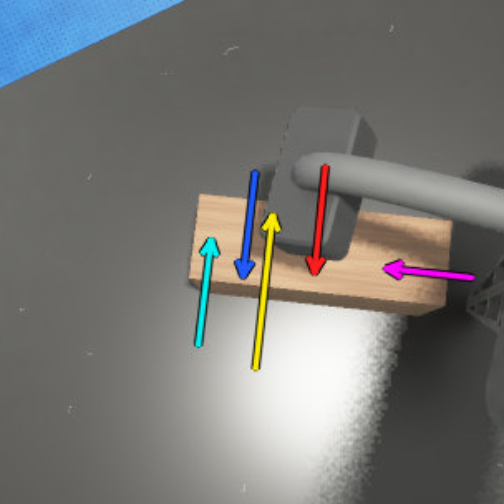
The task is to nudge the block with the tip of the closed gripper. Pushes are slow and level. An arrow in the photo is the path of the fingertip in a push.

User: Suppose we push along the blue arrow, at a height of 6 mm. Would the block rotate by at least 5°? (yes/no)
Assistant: yes
